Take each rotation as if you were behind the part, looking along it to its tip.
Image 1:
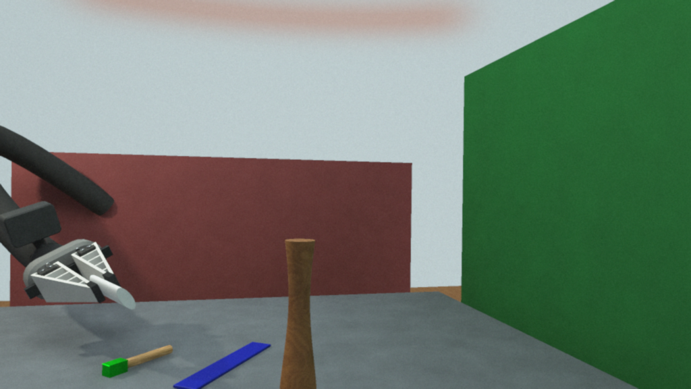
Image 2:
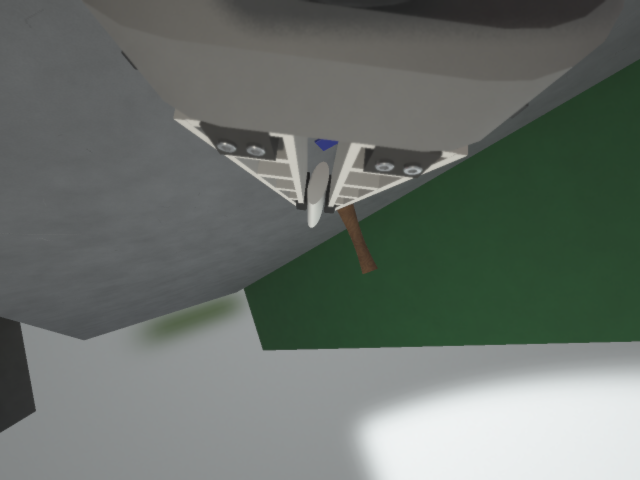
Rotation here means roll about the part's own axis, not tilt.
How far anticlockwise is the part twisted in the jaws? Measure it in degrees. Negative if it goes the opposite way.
-10

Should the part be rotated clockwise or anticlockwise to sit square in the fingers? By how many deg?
10° anticlockwise
